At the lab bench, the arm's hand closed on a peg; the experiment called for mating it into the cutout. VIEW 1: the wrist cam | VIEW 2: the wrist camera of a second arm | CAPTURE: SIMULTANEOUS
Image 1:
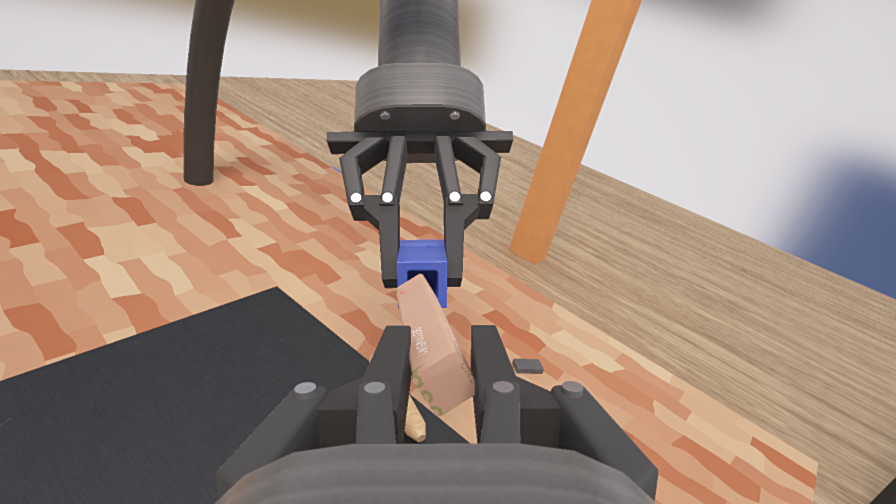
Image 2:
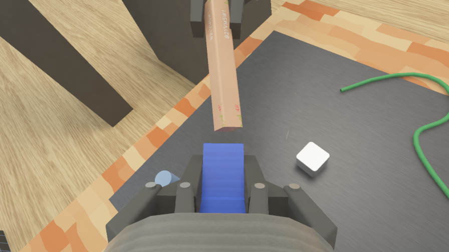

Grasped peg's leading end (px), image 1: x=416, y=293
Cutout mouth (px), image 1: x=422, y=285
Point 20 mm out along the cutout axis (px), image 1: x=422, y=300
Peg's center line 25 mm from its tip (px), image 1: x=421, y=311
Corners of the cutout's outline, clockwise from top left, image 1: x=406, y=271, x=437, y=270, x=437, y=299, x=407, y=300
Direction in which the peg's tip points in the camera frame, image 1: [-0.15, -0.18, 0.97]
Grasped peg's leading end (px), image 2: x=228, y=129
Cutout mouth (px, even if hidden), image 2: x=223, y=147
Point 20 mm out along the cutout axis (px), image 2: x=224, y=115
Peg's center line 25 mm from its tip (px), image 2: x=224, y=91
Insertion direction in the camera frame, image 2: [-0.01, 0.96, -0.27]
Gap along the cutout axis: 11.1 mm
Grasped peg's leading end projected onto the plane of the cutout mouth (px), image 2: x=228, y=147
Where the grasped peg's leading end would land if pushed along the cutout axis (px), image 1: x=416, y=285
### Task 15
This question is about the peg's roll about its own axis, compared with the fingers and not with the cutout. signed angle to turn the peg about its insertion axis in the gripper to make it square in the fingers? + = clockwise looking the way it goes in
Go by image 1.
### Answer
+30°
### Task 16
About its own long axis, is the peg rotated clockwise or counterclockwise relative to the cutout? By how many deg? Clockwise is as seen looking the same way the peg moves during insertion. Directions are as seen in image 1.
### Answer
29° counterclockwise
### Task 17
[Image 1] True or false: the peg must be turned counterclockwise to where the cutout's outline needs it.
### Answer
False
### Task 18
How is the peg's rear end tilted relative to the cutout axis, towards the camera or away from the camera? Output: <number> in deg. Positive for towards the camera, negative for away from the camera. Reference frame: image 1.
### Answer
4
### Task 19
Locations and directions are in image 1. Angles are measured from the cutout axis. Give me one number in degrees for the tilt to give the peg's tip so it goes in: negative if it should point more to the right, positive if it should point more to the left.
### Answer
-6°
